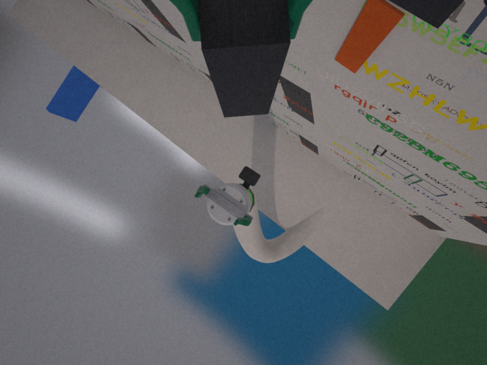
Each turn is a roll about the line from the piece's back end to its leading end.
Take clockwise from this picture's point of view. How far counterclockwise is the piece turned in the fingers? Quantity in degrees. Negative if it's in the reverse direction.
3
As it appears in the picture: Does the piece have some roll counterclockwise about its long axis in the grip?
yes
